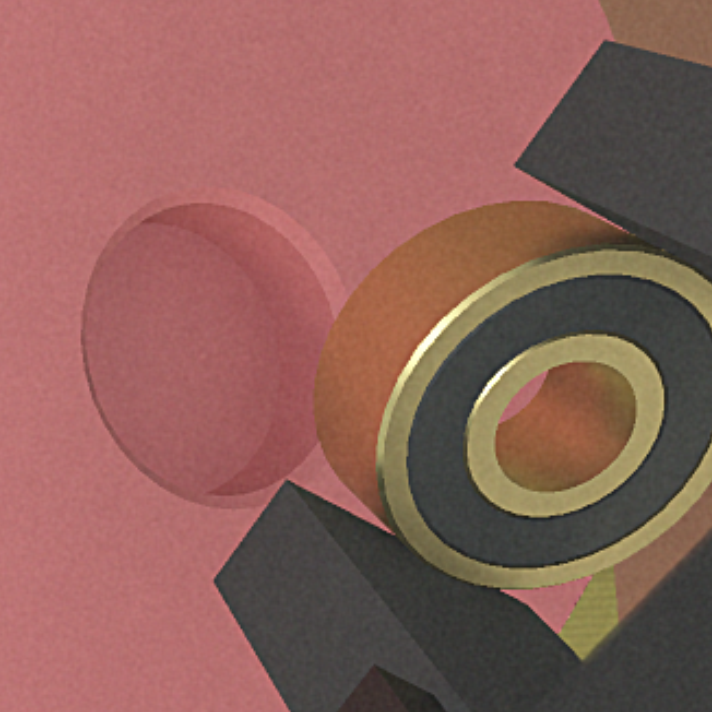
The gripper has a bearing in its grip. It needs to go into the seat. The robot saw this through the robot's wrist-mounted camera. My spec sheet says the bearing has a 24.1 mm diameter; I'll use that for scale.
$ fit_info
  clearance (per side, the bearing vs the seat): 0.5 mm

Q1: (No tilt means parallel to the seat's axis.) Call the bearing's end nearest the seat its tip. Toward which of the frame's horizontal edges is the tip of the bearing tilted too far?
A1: Toward the top edge

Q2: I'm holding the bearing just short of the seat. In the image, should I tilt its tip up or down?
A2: Down

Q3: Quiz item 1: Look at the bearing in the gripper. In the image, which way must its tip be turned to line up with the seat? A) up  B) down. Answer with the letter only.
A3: B

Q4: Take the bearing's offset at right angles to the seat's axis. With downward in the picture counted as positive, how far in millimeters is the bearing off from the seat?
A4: +5.4 mm

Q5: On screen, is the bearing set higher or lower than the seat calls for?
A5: lower

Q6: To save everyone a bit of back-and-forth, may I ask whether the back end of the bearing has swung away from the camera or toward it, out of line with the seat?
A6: Toward

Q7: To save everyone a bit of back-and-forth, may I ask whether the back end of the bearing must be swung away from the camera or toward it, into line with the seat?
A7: Away

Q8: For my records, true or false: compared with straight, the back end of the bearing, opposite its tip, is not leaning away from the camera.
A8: True

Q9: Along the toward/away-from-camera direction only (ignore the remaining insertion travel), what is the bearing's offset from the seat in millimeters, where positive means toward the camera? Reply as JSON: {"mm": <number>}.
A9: {"mm": -1.9}

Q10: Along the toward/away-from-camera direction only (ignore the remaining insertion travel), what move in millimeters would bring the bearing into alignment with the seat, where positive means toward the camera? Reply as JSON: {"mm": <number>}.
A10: {"mm": 1.9}
